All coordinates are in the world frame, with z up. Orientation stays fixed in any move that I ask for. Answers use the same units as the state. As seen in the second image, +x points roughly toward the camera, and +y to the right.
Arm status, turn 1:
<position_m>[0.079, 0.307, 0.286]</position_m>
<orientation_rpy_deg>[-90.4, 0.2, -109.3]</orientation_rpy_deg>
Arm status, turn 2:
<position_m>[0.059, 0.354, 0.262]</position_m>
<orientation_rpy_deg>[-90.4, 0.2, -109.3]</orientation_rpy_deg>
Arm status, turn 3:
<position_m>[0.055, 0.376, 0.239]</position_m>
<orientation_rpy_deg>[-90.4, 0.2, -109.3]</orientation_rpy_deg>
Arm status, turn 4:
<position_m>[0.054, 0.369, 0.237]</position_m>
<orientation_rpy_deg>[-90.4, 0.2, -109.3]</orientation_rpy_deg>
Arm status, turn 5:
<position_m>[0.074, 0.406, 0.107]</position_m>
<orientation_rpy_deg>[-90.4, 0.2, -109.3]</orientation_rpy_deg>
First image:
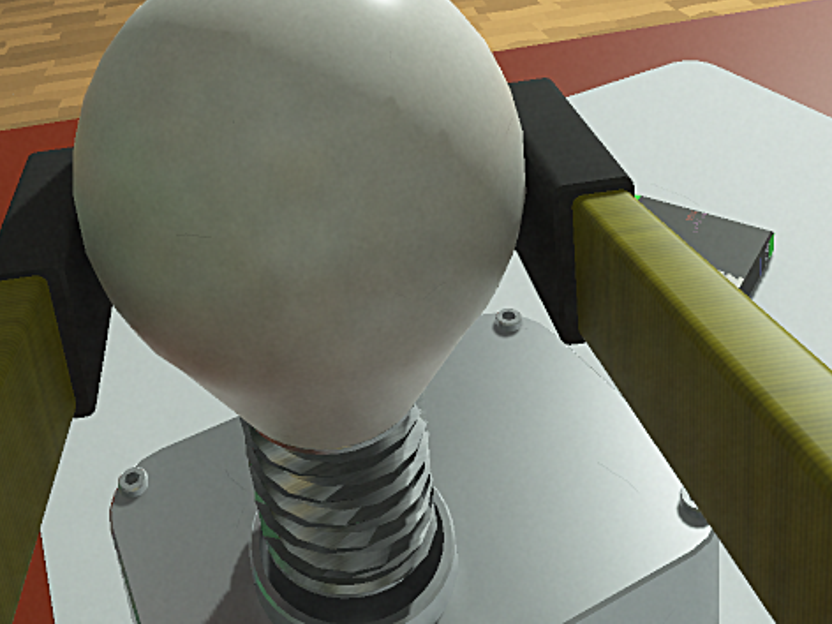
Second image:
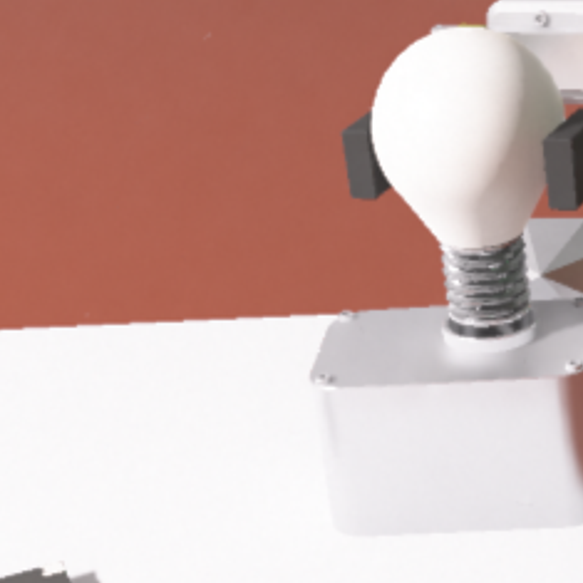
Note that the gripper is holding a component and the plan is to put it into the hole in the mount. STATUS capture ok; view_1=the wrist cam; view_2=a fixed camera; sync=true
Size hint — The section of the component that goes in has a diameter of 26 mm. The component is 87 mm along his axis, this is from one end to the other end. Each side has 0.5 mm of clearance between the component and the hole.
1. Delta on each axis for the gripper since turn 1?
[-0.005, 0.099, -0.179]
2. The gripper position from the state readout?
[0.074, 0.406, 0.107]
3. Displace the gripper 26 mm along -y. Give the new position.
[0.074, 0.380, 0.107]
